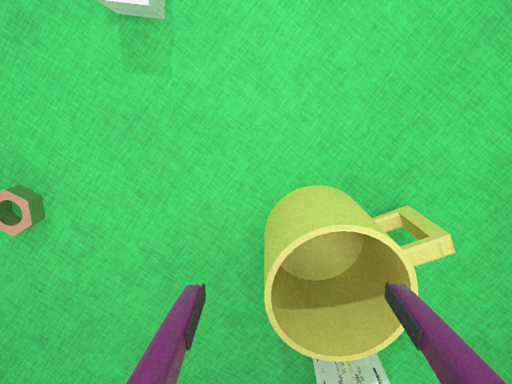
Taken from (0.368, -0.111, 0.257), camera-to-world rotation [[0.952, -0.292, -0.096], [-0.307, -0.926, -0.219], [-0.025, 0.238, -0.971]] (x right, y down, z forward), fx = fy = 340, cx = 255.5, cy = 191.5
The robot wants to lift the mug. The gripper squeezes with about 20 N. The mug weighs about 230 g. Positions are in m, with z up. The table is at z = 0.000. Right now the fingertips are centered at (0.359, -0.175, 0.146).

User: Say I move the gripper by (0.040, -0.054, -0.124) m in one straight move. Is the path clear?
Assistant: No

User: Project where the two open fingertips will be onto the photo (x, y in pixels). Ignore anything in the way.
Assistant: (308, 253) and (397, 252)

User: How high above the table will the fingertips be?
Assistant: 0.022 m
